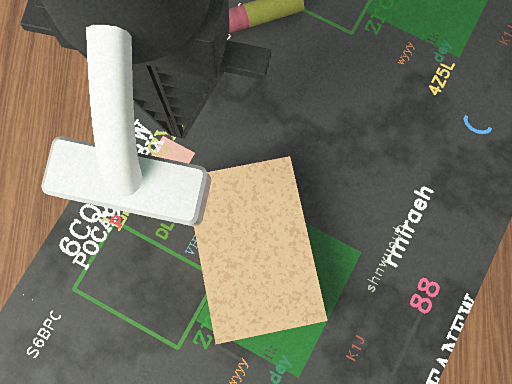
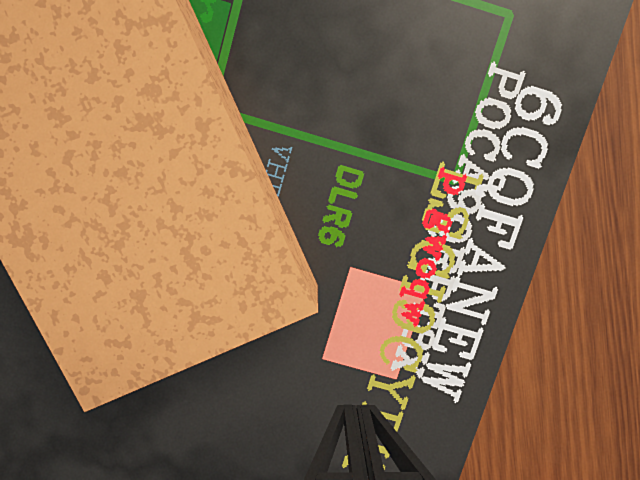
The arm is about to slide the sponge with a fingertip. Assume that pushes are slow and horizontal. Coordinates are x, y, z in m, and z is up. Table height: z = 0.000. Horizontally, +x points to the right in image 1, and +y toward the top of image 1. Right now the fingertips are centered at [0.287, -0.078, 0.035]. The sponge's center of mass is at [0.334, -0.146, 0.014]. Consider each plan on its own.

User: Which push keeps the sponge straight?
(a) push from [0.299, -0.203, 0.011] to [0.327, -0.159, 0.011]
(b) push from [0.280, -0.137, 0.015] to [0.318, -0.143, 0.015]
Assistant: (b)
